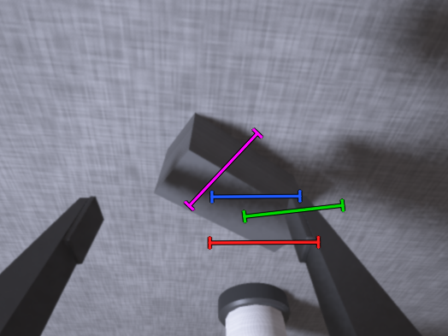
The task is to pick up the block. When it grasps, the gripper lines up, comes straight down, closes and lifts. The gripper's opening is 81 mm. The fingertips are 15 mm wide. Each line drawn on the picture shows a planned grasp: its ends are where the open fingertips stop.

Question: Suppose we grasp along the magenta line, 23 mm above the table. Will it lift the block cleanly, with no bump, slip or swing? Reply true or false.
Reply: true
